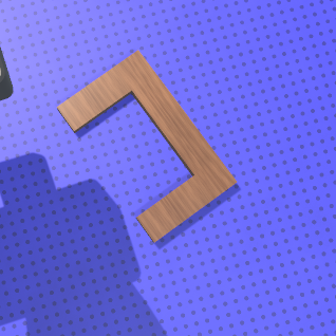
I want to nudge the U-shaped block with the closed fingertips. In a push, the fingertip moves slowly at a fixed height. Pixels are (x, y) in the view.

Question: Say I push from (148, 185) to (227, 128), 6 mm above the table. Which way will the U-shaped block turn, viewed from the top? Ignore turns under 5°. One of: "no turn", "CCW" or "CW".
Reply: CCW
